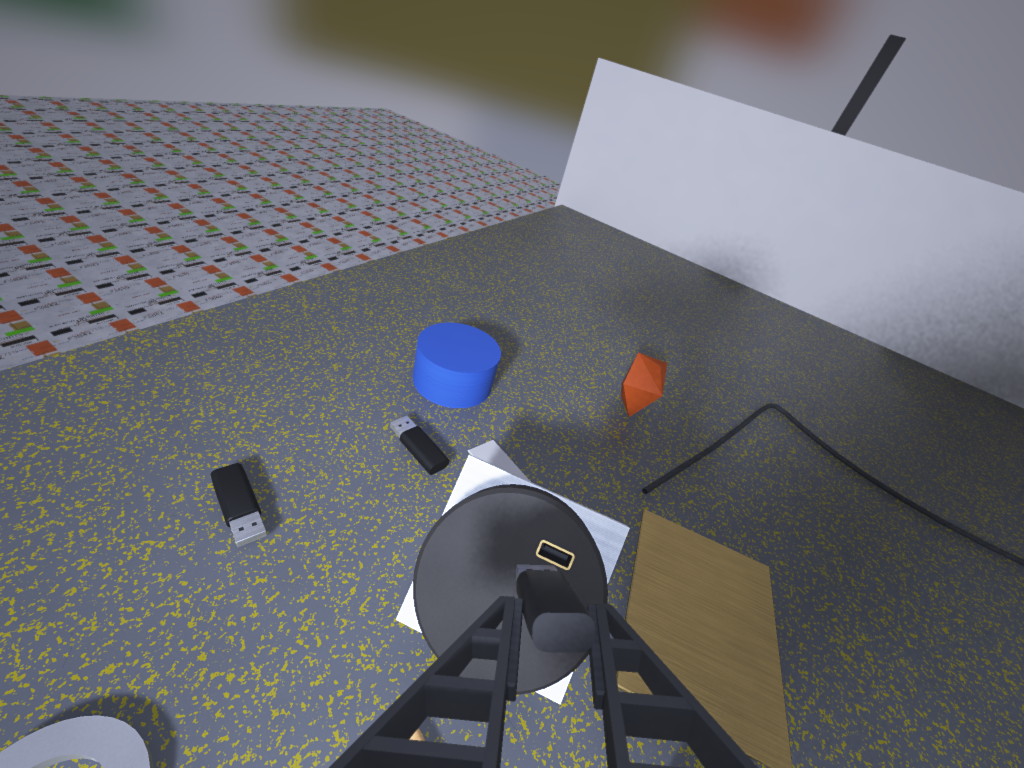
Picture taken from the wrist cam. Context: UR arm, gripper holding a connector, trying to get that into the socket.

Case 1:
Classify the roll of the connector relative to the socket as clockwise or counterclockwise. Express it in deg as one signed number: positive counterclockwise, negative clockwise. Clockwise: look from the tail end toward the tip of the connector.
21
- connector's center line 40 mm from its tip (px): (561, 626)
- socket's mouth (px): (555, 554)
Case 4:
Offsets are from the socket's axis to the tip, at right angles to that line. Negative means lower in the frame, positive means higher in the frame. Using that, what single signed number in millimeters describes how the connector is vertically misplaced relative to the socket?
+2.3 mm
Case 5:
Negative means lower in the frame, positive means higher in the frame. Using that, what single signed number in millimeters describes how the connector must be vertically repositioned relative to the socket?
-2.3 mm
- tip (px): (535, 572)
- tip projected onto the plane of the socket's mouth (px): (537, 548)
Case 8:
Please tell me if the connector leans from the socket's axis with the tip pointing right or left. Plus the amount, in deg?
left, 10 degrees
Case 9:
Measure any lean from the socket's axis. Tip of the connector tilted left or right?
Left
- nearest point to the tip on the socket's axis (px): (557, 580)
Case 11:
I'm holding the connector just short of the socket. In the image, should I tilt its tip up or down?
Down
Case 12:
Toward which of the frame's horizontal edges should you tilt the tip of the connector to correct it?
Toward the bottom edge
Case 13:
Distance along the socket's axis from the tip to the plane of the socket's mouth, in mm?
Unclear when looking along the axis: roughly 24 to 44 mm. A side view would settle it.
